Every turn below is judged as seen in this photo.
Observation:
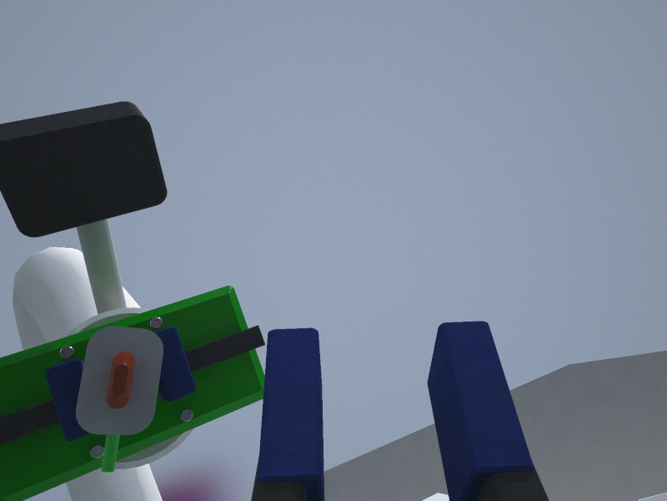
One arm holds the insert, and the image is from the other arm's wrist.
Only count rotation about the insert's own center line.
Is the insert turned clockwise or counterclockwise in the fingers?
Clockwise
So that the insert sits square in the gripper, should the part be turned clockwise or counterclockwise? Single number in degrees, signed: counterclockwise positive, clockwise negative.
25
